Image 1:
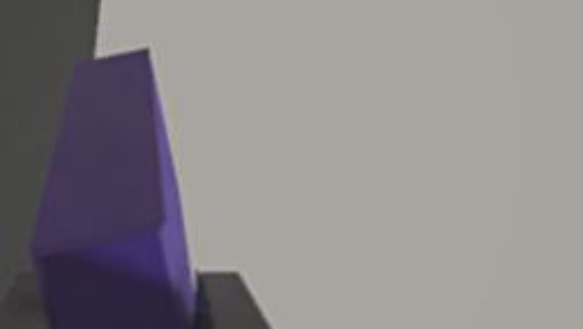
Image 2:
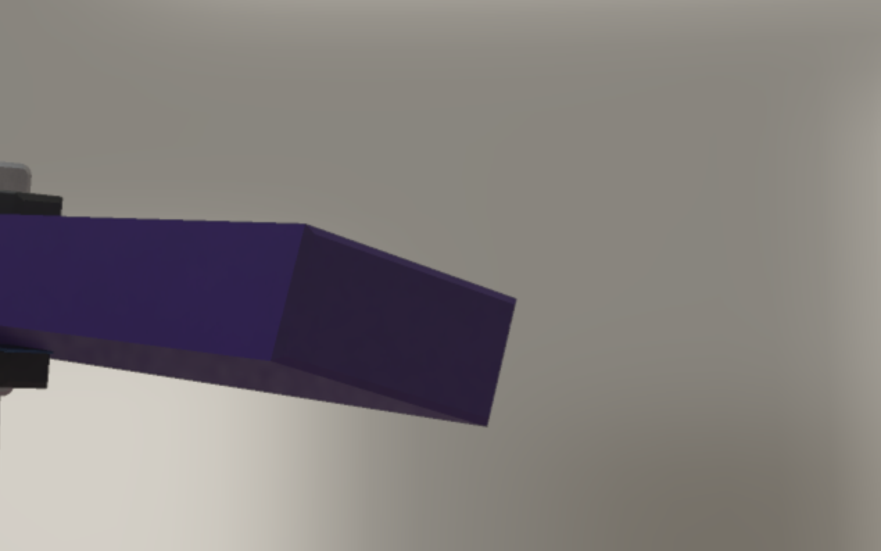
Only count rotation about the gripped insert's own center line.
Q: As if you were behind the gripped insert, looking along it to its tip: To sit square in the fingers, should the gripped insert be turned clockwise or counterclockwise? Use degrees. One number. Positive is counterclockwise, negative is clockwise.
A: -12
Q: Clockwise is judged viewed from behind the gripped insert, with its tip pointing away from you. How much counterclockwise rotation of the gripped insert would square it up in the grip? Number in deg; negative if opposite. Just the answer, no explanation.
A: -12
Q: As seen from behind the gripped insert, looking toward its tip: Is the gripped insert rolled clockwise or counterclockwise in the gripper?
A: counterclockwise
